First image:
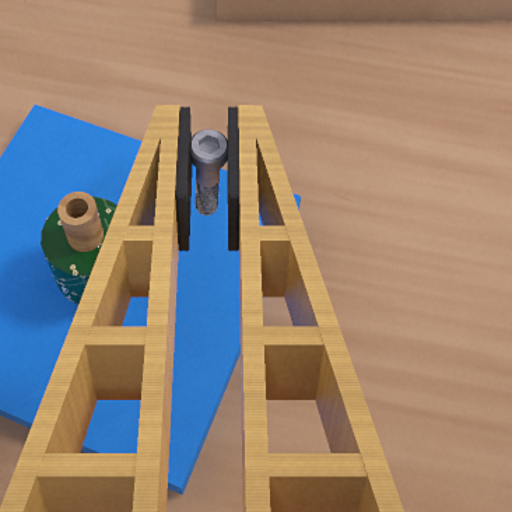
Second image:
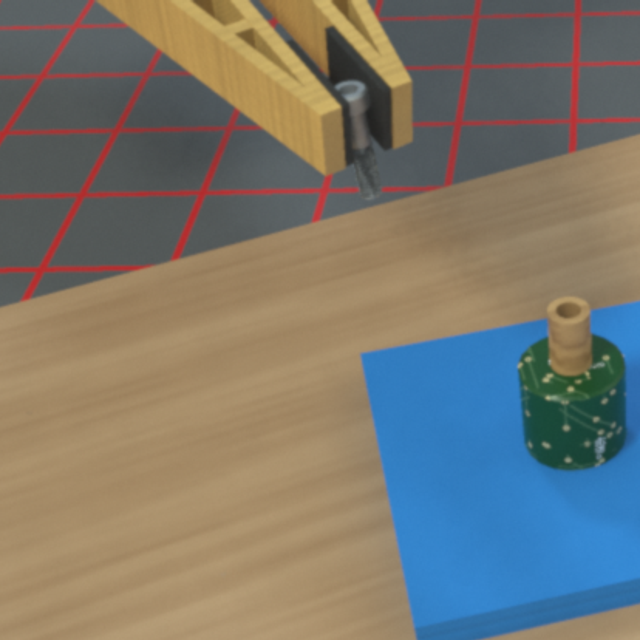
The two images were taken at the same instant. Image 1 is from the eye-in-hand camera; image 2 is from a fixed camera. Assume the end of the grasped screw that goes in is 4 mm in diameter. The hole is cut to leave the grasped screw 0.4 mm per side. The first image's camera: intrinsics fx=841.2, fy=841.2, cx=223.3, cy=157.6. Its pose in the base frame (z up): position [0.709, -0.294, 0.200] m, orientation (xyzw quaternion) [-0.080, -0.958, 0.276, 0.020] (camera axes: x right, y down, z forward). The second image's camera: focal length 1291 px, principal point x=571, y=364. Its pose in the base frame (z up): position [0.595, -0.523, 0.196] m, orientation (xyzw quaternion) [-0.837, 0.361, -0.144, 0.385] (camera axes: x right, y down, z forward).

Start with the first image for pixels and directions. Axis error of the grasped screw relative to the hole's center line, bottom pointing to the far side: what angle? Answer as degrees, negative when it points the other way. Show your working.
If it were straight, the grasped screw would be seen about 29° from end-on
It's seen about 28° from end-on
Its top leans 29 - 28 = 1° to the near side, so its bottom points to the far side
Answer: 1
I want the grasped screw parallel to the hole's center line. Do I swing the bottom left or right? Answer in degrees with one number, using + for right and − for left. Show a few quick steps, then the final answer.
Bottom at x=206, y=206
20 mm back along its center line: x=208, y=145
If it were straight, that would be at x=203, y=143
The difference has a component of 4.6 px right
At about 6.44 px/mm, that's 4.6 / 6.44 = 0.7 mm
Its top leans asin(0.7 / 20) = 2° that way, so its bottom points left
Answer: 2
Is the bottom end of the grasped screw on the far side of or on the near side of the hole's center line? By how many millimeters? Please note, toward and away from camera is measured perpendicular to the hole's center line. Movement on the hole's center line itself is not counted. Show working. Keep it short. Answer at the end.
The first image: bottom at x=206, y=206, hole at x=76, y=208
The second image: bottom at x=371, y=193, hole at x=568, y=310
Let g be the gap along the axis, d the offset away from the first image's camera, and s the offset to the right in the first image
s ≈ 24.5 mm
In the first image it looks -6.6 mm out along the axis: 0.51 g + 0.86 d - 0.11 s = -6.6
In the second image it looks 21.9 mm out along the axis: 0.78 g - 0.43 d - 0.46 s = 21.9
Solving: g = 30.2 mm, d = -22.4 mm
Answer: 22.4 mm to the near side
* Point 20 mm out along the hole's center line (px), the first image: x=61, y=158
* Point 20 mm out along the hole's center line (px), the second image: x=564, y=224
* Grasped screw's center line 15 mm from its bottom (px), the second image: x=354, y=117
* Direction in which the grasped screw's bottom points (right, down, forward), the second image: [0.08, 0.74, 0.67]
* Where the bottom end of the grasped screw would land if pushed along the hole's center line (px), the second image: x=393, y=328
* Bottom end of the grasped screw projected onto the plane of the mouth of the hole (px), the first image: x=209, y=277
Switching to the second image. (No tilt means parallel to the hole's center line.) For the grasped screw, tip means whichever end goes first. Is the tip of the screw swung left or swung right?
It's swung right.
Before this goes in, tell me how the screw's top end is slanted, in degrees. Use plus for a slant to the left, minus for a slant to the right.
+3°
